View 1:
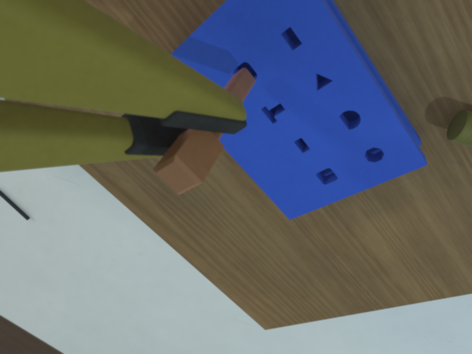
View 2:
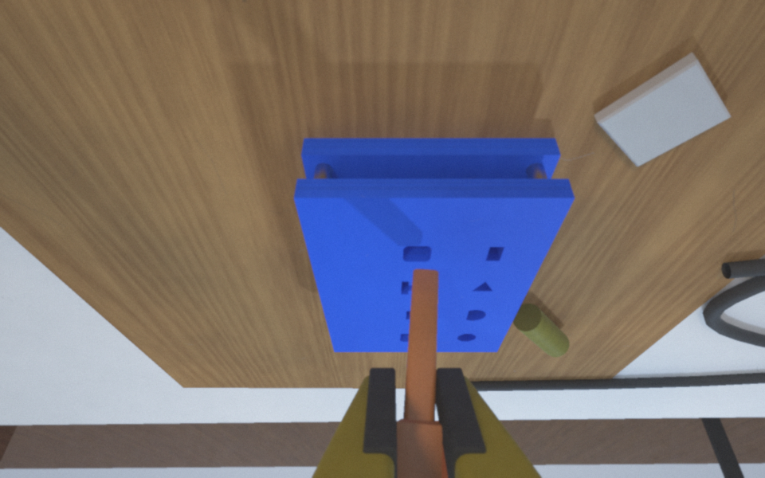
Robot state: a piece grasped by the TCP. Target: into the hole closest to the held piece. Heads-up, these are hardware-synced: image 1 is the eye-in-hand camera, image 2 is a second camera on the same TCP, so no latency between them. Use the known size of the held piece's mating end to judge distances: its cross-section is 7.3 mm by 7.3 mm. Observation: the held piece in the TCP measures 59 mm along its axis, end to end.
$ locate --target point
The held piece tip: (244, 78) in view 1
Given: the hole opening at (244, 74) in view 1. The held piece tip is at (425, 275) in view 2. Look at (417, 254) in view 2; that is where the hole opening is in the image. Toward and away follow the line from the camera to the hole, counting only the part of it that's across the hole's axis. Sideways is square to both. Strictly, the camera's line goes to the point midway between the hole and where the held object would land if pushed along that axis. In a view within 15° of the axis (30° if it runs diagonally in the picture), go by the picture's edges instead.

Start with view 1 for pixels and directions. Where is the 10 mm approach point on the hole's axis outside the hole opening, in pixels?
(238, 84)

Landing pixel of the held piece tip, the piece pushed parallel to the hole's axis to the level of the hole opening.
(248, 71)

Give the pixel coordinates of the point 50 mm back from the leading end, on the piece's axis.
(190, 157)

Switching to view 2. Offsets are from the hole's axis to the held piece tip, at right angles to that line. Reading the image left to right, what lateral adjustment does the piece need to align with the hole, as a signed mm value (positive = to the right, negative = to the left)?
-2.1 mm

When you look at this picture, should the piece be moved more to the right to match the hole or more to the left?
left

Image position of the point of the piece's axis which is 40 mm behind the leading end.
(418, 422)

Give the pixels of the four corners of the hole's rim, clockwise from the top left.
(403, 246), (432, 246), (430, 261), (402, 261)

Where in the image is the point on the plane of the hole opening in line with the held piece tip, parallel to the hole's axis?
(424, 253)

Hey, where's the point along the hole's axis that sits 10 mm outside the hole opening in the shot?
(418, 283)

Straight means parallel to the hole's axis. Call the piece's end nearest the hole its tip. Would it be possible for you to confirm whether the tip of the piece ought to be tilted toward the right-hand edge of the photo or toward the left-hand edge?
It ought to be tilted toward the left-hand edge.

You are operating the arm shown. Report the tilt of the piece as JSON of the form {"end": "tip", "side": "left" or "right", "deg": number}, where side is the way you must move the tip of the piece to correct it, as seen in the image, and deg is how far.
{"end": "tip", "side": "left", "deg": 4.9}

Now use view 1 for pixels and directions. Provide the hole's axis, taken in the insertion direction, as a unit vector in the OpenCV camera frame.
[0.25, -0.61, 0.75]

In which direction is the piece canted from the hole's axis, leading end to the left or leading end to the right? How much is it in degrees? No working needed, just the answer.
Right, 2.1 degrees

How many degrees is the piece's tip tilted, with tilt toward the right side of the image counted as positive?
2.1°
